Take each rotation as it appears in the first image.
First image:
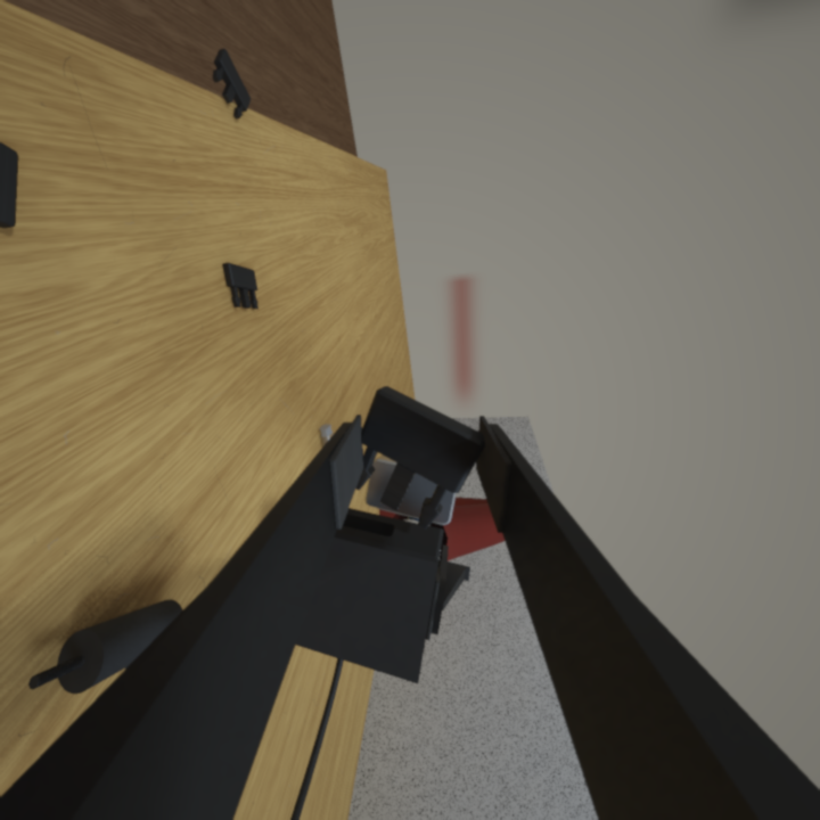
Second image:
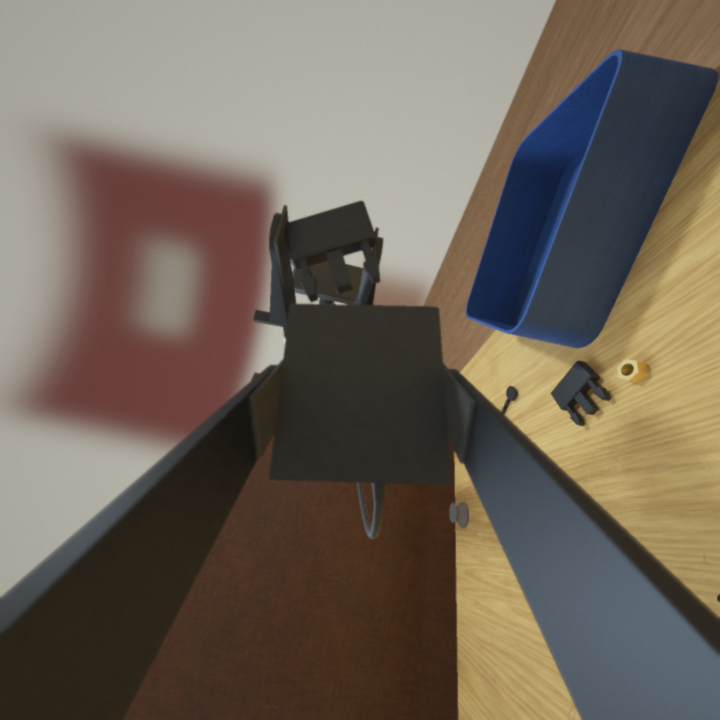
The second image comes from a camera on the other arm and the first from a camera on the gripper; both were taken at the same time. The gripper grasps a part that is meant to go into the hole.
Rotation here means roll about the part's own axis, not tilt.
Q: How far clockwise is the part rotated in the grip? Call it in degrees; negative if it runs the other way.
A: 17

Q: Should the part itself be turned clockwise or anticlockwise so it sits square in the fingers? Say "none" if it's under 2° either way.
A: anticlockwise
